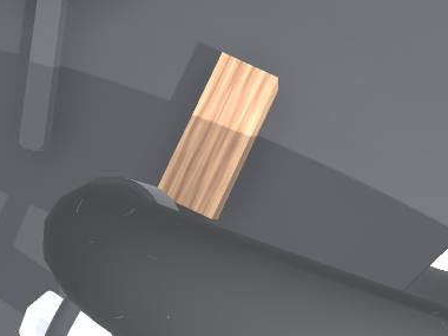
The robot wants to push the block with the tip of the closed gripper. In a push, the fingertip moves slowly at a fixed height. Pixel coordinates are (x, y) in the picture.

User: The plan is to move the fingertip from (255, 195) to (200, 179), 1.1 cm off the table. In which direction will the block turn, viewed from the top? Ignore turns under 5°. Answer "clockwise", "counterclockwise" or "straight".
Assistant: clockwise
